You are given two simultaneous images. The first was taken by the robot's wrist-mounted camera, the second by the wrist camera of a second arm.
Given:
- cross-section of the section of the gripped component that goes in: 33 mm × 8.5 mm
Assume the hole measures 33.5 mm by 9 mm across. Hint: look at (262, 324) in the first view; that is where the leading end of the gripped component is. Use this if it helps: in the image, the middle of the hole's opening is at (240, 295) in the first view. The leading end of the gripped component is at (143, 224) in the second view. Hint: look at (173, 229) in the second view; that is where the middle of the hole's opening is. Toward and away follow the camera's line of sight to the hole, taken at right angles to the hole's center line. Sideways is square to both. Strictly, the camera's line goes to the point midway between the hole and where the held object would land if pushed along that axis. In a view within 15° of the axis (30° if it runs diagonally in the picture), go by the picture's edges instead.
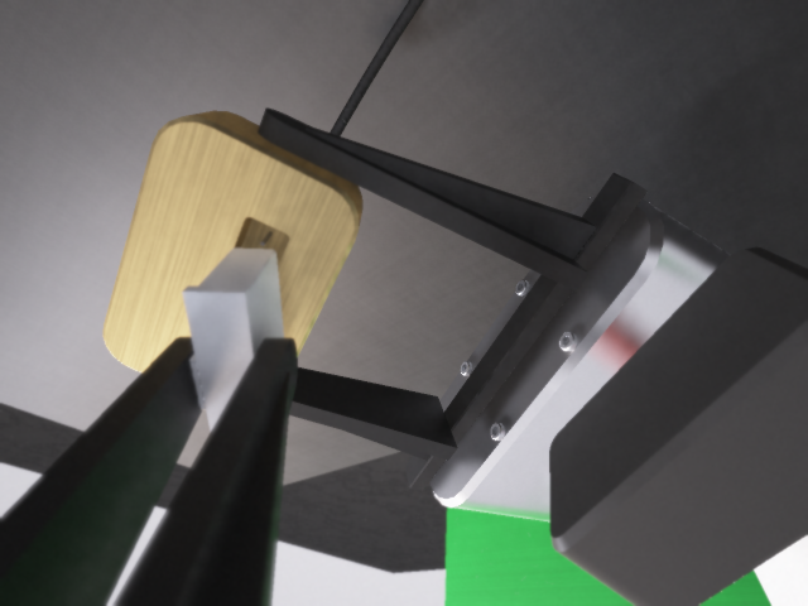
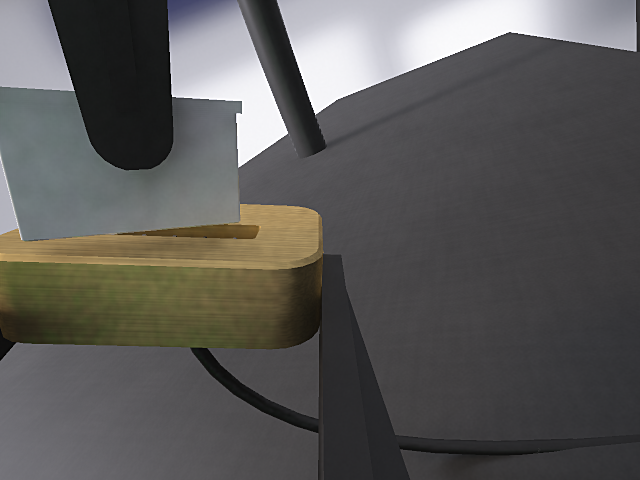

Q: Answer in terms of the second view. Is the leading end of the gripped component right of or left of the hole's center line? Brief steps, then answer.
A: Leading end at (143, 224), hole at (173, 229)
Gap along the axis ≈ 2.7 mm
Pushed straight in, it lands at (145, 239)
Its miss has a component of 28.9 px left
Scale that way ≈ 5.8 px/mm
Offset = 28.9 / 5.8 = 5.0 mm
=> left
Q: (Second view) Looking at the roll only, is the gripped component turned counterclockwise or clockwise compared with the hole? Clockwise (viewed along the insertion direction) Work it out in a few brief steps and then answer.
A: Across its leading end, its midline runs from (27, 234) to (236, 217)
Matched to the hole, that would run from (48, 221) to (236, 228)
So it's rolled about 25° counterclockwise
=> counterclockwise
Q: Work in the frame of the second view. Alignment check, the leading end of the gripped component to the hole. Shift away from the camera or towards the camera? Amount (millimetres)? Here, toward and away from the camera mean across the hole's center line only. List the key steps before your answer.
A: The second view: leading end at (143, 224), hole at (173, 229)
The first view: leading end at (262, 324), hole at (240, 295)
Let g be the gap along the axis, d the offset away from the second view's camera, and s the offset to the right in the second view
s ≈ -5.0 mm
In the second view it looks 1.1 mm out along the axis: 0.96 g + 0.29 d + 0.01 s = 1.1
In the first view it looks 6.7 mm across the axis (right is positive): -0.83 d - 0.56 s = 6.7
Solving: g = 2.6 mm, d = -4.7 mm
=> 4.7 mm away
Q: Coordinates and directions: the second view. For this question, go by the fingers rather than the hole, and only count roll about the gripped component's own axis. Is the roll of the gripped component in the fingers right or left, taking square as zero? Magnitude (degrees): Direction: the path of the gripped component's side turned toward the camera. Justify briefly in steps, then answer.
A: Across its leading end, its midline runs from (27, 234) to (236, 217)
Square in the fingers, that would run from (27, 234) to (235, 216)
So it's rolled about 1° left
=> 1° left
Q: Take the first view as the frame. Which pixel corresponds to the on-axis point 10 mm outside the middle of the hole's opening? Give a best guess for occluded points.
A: (224, 318)
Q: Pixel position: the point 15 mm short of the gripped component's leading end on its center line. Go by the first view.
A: (241, 365)
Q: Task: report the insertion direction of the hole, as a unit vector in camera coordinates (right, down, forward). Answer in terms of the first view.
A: [-0.04, -0.46, 0.89]
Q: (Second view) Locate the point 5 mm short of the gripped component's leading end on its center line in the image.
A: (139, 197)
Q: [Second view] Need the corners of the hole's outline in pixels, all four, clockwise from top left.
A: (72, 233), (100, 219), (261, 225), (254, 239)
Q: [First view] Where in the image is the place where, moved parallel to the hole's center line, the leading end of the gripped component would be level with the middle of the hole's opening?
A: (265, 317)
